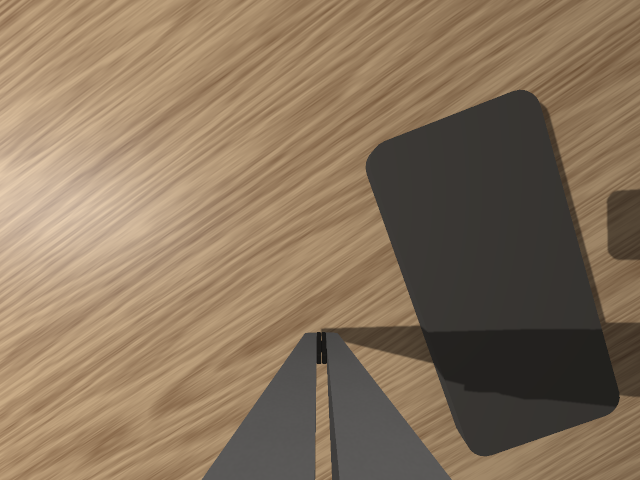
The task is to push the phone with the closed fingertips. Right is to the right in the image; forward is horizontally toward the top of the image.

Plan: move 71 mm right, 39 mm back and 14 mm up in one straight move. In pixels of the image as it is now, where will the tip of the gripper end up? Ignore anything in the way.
(479, 433)

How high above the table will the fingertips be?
19 mm

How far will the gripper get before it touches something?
All the way

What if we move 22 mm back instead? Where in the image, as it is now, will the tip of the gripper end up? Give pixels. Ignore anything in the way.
(321, 377)
